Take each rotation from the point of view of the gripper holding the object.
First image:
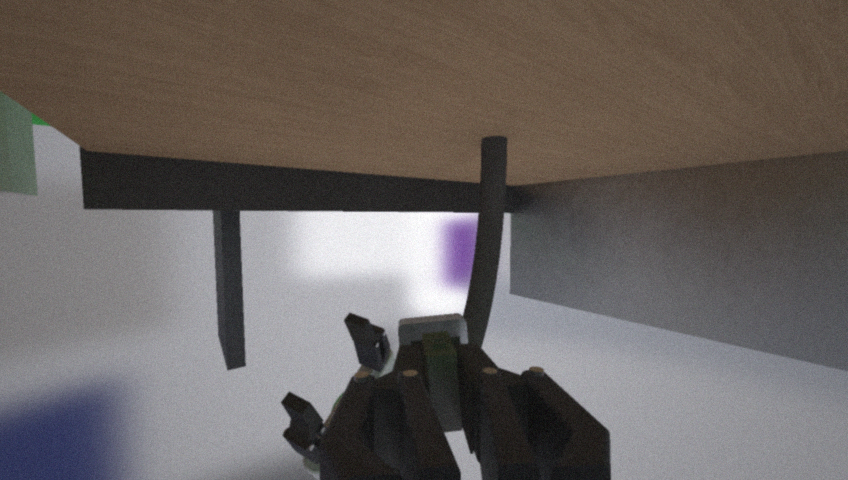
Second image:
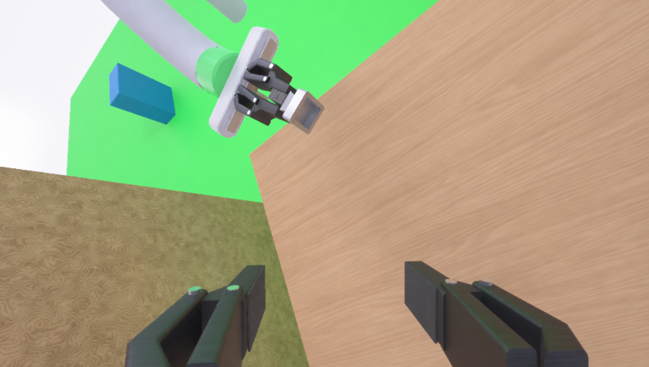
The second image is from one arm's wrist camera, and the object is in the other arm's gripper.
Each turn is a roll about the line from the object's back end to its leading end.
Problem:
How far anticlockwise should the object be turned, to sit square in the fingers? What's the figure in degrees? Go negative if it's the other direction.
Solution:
-4

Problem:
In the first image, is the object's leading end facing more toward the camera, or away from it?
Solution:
away

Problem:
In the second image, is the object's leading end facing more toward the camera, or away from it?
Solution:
toward
